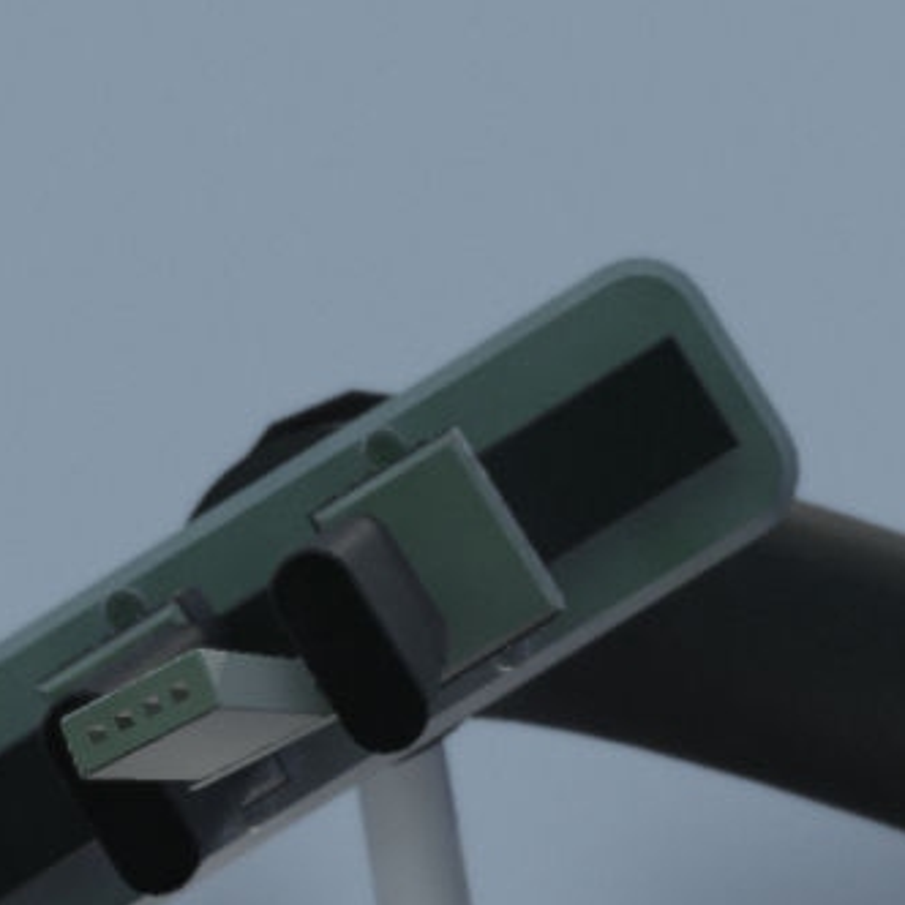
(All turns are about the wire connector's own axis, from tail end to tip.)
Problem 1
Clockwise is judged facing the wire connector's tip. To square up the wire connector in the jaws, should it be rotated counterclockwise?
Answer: yes
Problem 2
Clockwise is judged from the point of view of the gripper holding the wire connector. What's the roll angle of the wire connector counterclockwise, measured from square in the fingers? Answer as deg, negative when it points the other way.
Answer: 8
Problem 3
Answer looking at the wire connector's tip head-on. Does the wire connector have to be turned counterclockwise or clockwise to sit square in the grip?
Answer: counterclockwise
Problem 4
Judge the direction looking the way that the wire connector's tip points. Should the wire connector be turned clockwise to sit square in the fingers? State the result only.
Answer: yes
